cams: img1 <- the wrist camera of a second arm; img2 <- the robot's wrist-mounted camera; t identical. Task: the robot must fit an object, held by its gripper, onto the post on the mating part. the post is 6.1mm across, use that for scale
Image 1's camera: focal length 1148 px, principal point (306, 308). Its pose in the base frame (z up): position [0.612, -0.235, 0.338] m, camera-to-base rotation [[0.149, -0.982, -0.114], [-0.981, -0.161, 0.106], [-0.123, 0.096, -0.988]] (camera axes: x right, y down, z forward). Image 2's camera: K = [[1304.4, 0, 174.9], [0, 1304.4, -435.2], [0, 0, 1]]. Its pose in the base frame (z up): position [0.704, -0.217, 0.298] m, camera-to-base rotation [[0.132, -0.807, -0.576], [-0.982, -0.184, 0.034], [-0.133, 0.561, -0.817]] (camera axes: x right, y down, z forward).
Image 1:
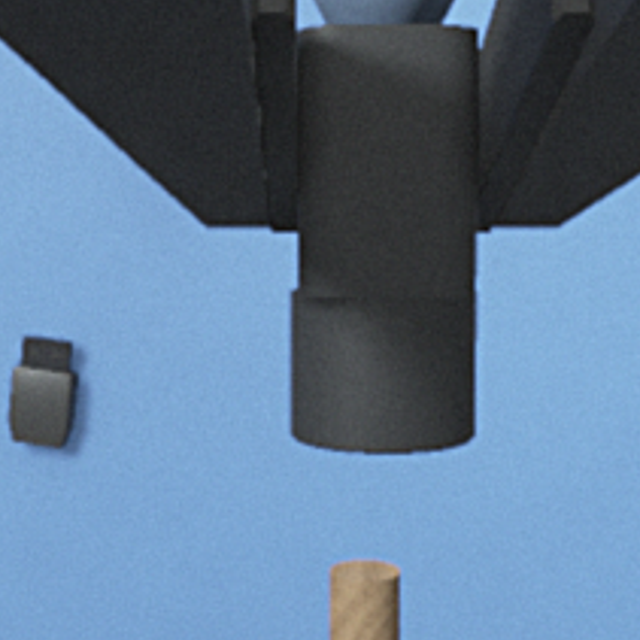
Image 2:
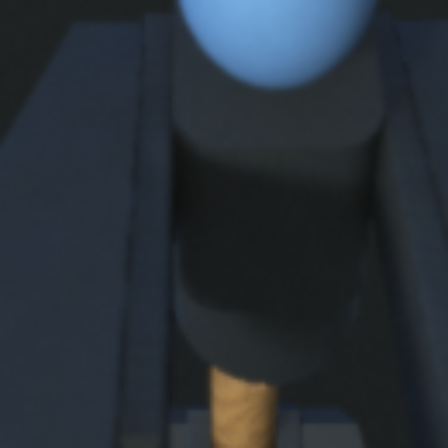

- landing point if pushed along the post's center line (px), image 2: (261, 355)
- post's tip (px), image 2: (245, 356)
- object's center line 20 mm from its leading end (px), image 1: (383, 200)
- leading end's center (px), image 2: (264, 287)
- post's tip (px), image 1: (364, 570)
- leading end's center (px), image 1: (382, 436)
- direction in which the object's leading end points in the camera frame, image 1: [0.00, 1.00, 0.08]
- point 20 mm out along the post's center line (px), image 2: (248, 234)
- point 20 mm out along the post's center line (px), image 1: (365, 338)
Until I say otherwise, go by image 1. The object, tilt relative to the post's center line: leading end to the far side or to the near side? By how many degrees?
0.0°
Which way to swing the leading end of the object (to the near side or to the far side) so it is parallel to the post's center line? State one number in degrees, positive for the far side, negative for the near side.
0.0
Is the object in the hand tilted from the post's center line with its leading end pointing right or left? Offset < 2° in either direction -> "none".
none
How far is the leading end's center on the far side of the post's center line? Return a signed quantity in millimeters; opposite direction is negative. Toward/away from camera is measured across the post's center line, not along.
0.2
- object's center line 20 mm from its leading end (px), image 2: (269, 149)
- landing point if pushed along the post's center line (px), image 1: (381, 569)
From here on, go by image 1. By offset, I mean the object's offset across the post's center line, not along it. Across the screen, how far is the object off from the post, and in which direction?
1.4 mm to the right
